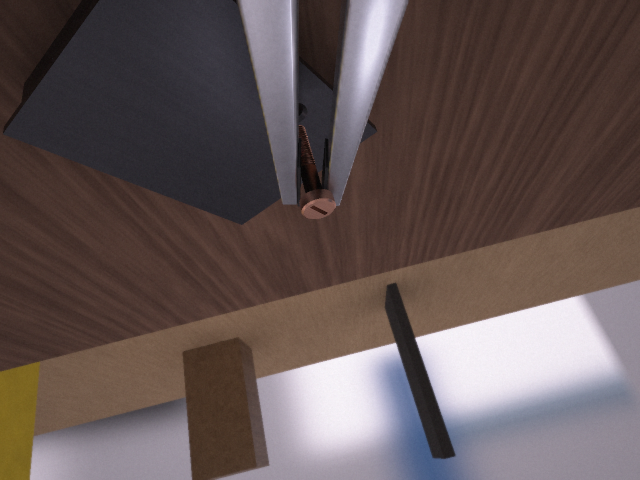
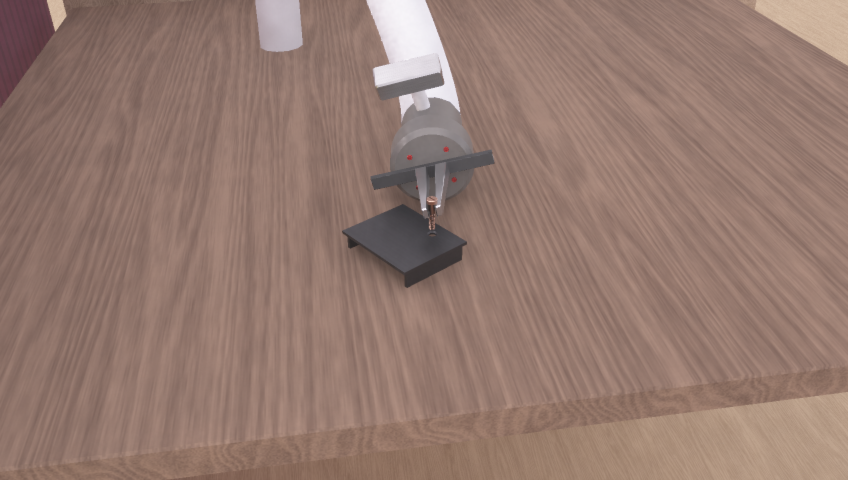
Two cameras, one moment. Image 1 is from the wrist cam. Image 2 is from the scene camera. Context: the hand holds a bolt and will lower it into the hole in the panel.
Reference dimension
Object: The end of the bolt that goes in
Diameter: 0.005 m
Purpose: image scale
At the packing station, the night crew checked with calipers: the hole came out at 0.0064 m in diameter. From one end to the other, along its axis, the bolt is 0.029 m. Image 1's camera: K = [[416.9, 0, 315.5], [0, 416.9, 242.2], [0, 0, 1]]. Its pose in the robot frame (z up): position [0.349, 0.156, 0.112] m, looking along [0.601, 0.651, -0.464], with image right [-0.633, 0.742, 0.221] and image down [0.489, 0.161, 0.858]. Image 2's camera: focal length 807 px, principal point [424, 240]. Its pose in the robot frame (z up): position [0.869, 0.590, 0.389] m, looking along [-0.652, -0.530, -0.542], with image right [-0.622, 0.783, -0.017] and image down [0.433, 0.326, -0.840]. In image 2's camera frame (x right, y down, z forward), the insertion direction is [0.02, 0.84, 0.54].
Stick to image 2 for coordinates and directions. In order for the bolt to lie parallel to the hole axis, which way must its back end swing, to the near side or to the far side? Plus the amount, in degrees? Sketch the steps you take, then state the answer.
If it were straight, the bolt would be seen about 58° from end-on
It's seen about 58° from end-on
Its back end leans 58 - 58 = 0°
So: 0 deg
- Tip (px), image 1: [297, 130]
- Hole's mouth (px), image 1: [293, 113]
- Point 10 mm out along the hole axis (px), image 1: [300, 138]
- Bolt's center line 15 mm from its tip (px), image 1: [307, 169]
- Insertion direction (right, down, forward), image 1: [-0.22, -0.86, 0.46]
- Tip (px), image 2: [432, 228]
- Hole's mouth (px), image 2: [432, 233]
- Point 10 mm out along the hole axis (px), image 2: [432, 223]
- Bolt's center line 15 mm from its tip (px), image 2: [432, 213]
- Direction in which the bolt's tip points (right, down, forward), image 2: [0.02, 0.84, 0.54]
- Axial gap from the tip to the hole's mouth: 5.9 mm
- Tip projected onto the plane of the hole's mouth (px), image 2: [432, 234]
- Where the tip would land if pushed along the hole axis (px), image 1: [293, 116]
